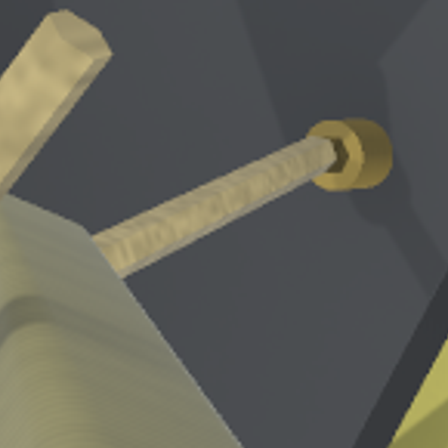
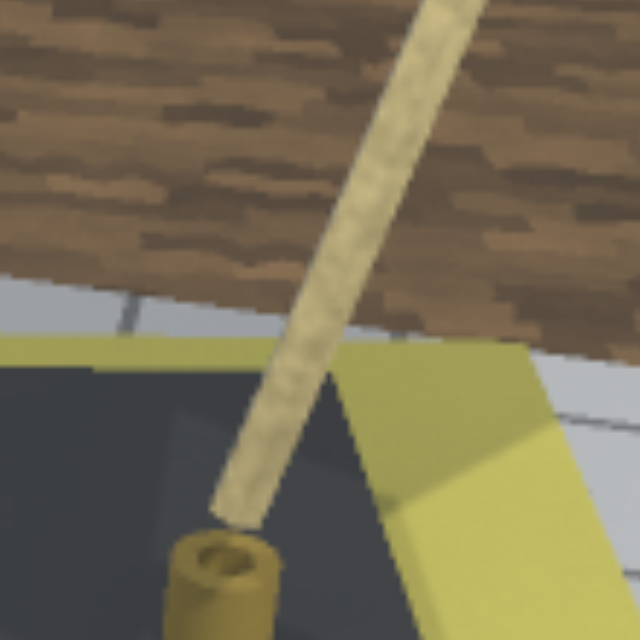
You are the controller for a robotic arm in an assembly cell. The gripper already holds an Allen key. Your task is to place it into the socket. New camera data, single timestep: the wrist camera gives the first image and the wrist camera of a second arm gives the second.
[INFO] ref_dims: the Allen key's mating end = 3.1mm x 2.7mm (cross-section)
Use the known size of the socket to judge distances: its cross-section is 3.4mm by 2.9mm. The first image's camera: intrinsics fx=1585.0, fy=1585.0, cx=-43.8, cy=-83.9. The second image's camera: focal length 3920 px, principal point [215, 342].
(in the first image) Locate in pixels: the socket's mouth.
[331, 155]
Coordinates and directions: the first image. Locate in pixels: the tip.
[319, 153]
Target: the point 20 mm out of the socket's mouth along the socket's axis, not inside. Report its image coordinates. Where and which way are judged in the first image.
[182, 164]
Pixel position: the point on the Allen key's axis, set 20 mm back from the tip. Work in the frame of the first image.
[218, 203]
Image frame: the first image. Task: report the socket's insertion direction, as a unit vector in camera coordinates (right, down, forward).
[0.71, 0.07, 0.70]
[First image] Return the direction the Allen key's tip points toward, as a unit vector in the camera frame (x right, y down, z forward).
[0.55, -0.05, 0.84]
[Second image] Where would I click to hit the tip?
[234, 515]
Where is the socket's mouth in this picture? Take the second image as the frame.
[226, 560]
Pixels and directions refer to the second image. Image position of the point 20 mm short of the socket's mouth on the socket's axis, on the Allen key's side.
[268, 219]
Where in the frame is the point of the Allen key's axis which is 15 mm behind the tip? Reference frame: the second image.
[338, 270]
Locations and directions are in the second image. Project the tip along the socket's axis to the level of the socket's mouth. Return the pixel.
[229, 555]
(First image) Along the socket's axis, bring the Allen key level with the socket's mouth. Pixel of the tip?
[336, 152]
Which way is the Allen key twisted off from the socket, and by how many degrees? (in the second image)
Clockwise, 13.5°
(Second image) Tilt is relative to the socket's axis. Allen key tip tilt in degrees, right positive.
-14.0
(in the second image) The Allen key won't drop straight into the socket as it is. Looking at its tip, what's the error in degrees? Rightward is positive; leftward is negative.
-14.0°
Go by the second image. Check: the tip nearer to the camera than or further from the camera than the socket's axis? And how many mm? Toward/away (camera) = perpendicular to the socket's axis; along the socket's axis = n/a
0.5 mm further
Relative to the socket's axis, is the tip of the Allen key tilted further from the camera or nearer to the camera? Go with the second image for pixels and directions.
Nearer
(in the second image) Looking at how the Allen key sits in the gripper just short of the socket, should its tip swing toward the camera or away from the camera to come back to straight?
Its tip should swing 2.5° away from the camera.
